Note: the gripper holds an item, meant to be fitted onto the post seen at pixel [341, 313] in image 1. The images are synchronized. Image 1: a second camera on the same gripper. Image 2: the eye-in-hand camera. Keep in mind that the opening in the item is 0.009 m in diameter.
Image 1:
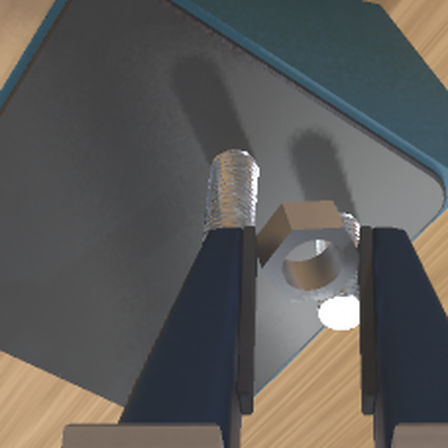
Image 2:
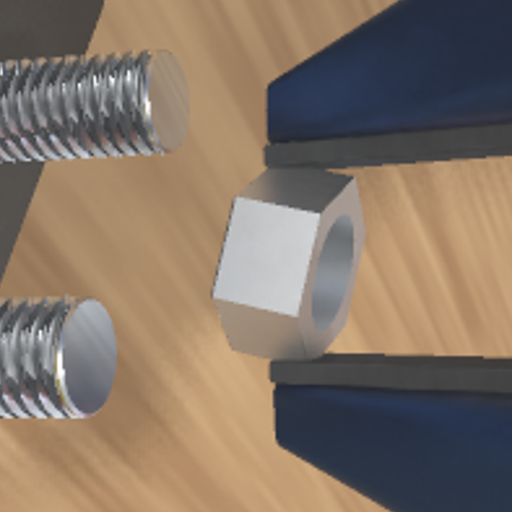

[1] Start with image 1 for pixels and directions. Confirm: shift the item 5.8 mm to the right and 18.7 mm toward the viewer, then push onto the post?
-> No. That move goes the wrong way. Swing the item's tail end 13.3° to the left, pivoting on its leading end. Shift the item 5.8 mm to the right and 18.7 mm away from the viewer. Then slide it straight on.
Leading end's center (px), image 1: (302, 236)
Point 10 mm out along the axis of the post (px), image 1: (343, 357)
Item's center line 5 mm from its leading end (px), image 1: (310, 257)
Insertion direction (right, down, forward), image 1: [0.00, -0.65, 0.76]
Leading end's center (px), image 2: (250, 254)
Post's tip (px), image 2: (90, 356)
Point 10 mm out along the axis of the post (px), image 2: (236, 355)
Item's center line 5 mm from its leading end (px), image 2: (311, 267)
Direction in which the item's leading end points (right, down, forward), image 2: [-0.94, -0.19, 0.28]
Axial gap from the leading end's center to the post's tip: 3.8 mm
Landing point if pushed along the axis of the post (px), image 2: (203, 255)
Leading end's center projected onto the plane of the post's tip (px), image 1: (302, 220)
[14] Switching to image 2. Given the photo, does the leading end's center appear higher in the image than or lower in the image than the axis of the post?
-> Higher
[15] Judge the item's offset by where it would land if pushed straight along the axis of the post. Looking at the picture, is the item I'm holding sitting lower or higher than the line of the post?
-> higher
